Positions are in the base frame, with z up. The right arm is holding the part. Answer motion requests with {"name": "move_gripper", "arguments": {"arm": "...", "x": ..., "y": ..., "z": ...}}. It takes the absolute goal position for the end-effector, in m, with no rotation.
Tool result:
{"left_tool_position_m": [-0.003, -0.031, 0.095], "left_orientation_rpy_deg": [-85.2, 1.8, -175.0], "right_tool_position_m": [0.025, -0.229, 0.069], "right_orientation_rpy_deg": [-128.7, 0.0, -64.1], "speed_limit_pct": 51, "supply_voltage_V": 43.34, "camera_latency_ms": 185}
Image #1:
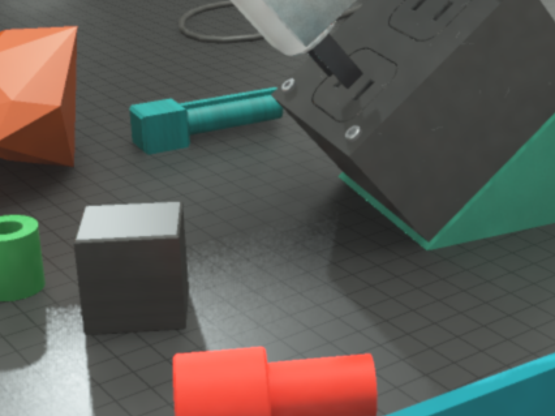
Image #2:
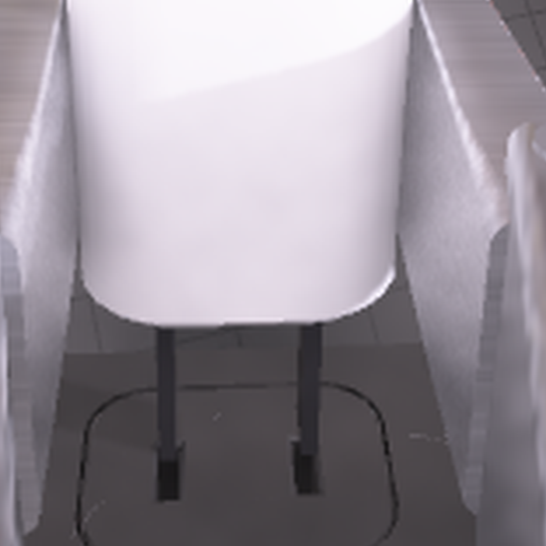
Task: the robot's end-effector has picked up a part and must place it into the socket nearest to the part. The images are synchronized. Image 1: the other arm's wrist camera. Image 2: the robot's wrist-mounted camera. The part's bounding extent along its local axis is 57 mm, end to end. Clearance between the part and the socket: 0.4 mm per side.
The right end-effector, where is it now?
[0.025, -0.229, 0.069]
